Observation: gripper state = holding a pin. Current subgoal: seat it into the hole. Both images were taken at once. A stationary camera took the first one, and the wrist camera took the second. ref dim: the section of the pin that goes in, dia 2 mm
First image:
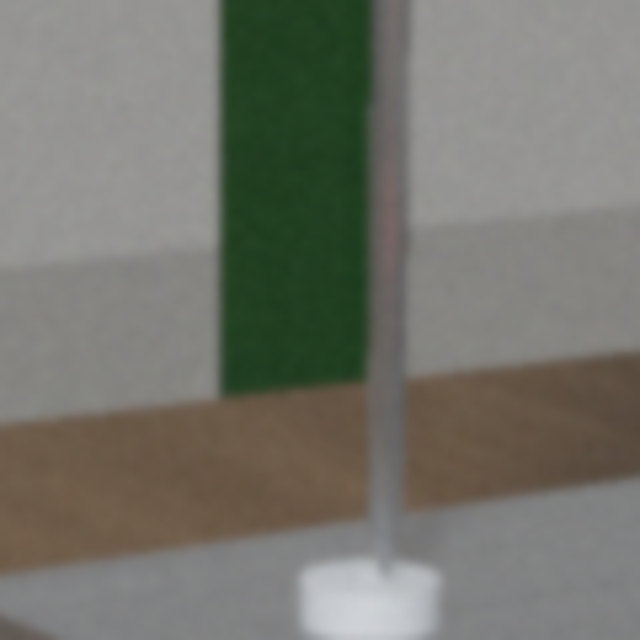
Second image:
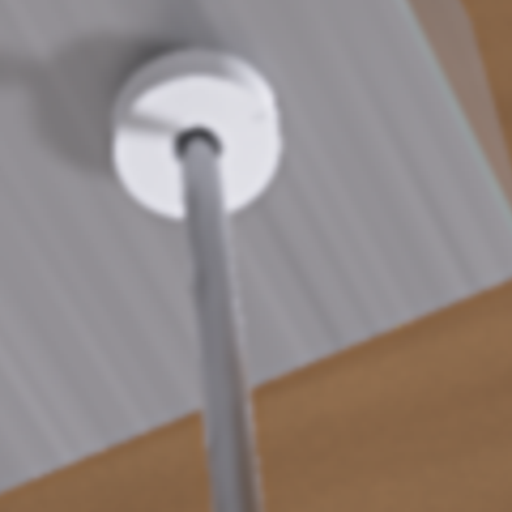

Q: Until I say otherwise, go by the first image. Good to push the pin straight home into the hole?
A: Not yet. Shift the pin 0.8 mm to the left. Then slide it straight in.
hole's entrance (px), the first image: (370, 578)
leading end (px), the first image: (384, 575)
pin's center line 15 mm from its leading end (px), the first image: (387, 313)
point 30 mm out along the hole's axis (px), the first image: (376, 45)
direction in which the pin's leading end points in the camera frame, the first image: [0.00, 0.96, 0.29]
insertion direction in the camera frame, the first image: [0.00, 0.96, 0.29]
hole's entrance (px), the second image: (197, 148)
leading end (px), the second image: (196, 136)
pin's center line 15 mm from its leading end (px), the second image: (215, 310)
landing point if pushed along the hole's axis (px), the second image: (196, 134)
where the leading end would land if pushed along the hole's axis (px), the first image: (384, 577)
